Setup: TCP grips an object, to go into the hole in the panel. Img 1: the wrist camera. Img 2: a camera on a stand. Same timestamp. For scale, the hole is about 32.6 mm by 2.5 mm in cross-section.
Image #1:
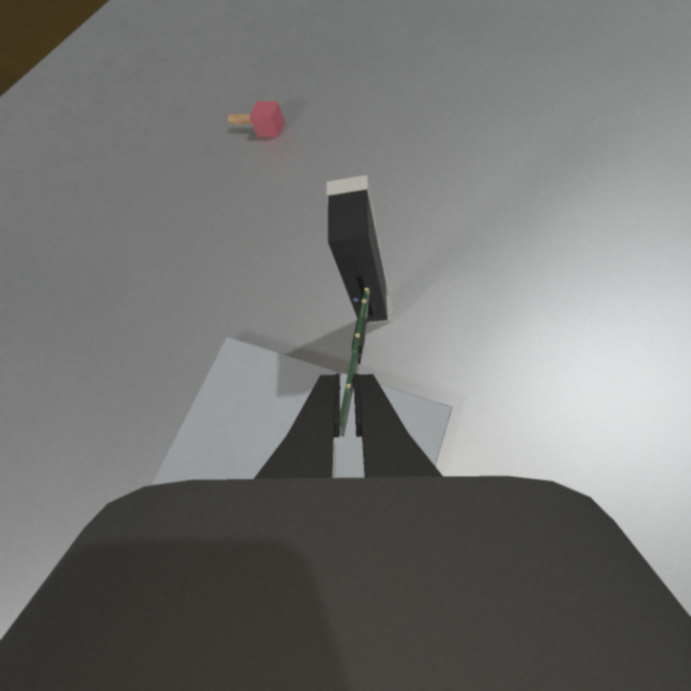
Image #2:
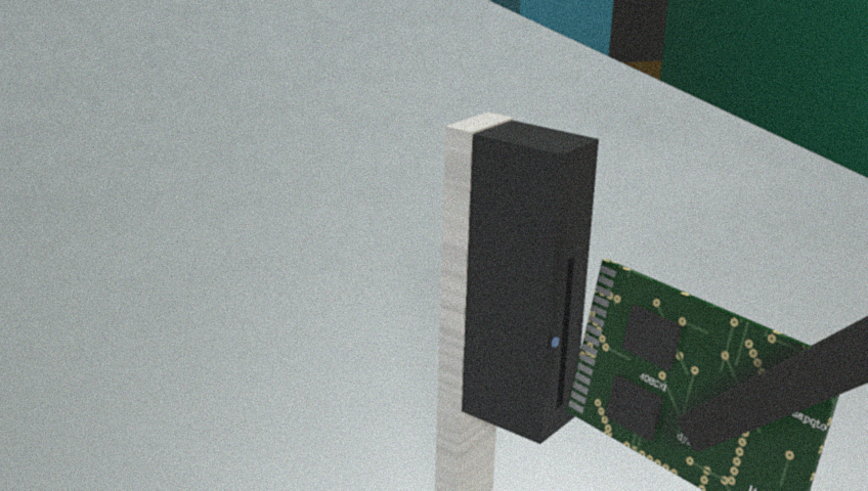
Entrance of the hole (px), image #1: (365, 298)
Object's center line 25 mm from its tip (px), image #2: (691, 389)
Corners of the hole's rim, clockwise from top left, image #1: (355, 277), (362, 276), (374, 315), (368, 316)
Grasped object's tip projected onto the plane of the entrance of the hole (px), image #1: (365, 296)
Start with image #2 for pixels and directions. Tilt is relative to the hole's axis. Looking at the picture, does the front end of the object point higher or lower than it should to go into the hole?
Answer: higher
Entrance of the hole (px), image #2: (565, 334)
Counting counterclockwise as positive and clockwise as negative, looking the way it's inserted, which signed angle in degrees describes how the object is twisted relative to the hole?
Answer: -11°
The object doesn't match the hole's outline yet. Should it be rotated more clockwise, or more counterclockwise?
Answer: It should be rotated more counterclockwise.
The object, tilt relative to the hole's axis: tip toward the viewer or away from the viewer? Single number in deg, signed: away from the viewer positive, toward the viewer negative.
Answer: 10
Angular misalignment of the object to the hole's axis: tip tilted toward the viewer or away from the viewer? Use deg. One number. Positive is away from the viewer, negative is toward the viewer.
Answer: 10
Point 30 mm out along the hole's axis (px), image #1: (368, 367)
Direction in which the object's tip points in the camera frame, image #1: [0.19, -0.92, 0.34]
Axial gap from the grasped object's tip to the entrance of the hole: 4 mm
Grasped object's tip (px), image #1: (365, 306)
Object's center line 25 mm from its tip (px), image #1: (354, 364)
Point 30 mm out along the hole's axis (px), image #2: (708, 383)
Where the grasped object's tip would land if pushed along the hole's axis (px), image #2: (565, 329)
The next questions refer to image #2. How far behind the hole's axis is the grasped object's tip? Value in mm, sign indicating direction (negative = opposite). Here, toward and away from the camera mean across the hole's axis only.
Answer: 0
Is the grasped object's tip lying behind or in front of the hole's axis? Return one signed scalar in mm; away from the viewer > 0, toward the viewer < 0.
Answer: 0
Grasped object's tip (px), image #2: (585, 336)
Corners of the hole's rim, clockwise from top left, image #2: (568, 259), (574, 256), (562, 404), (556, 409)
